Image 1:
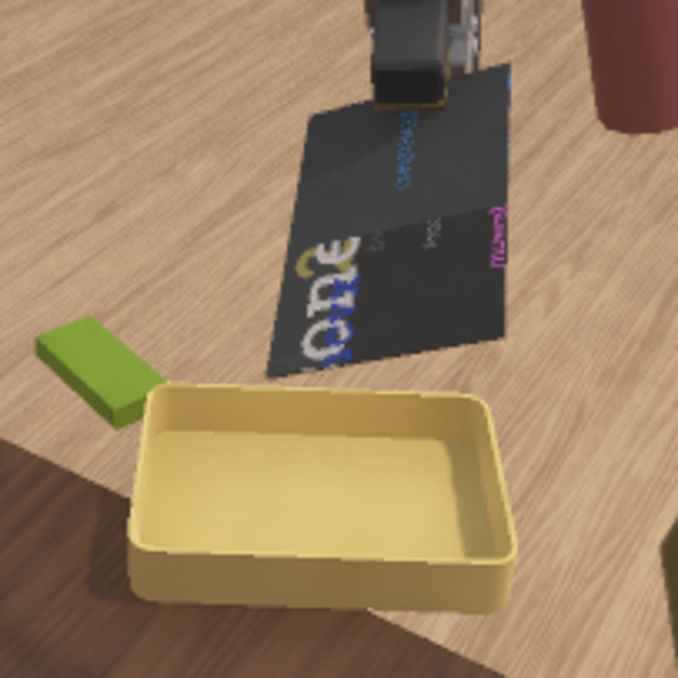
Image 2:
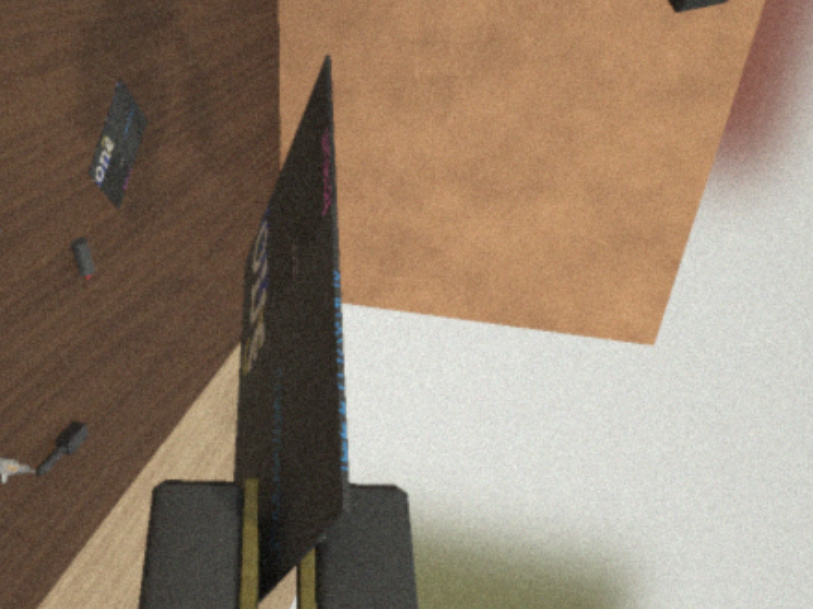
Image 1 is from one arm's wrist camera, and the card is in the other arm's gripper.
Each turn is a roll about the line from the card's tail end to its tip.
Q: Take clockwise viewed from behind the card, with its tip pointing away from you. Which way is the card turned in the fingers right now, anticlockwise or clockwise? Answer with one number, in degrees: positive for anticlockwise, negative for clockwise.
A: -17
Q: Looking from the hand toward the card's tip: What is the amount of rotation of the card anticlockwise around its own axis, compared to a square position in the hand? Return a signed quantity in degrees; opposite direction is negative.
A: -17
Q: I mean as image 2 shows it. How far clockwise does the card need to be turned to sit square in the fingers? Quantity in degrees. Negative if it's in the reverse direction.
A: -17
